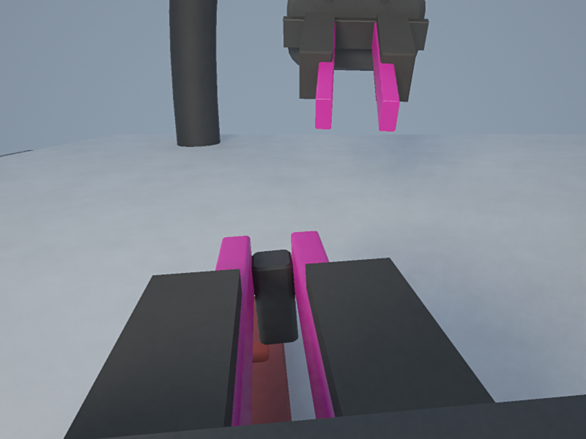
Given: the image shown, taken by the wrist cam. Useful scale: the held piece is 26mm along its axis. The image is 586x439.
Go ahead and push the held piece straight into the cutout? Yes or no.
No. Swing the held piece's back end 2.6° to the right and 4.9° away from the viewer, pivoting on its lower end. Shift the held piece 9.6 mm to the left and 15.6 mm away from the viewer. Then slide it straight in.

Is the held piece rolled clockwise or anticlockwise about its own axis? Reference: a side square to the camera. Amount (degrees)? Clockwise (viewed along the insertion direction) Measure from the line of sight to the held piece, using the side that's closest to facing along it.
0.7° clockwise

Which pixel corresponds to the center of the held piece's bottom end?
(278, 333)

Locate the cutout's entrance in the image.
(250, 352)

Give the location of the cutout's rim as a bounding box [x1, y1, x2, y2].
[230, 341, 269, 364]

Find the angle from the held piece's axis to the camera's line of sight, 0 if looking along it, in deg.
54.9

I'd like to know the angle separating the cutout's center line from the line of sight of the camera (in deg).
58.0

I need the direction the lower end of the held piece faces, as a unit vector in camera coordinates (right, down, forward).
[0.07, 0.93, 0.37]

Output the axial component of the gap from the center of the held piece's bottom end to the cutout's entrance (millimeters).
15.5

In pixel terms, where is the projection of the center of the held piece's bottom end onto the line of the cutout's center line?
(247, 312)

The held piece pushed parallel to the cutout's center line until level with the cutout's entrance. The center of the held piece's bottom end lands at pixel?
(280, 376)
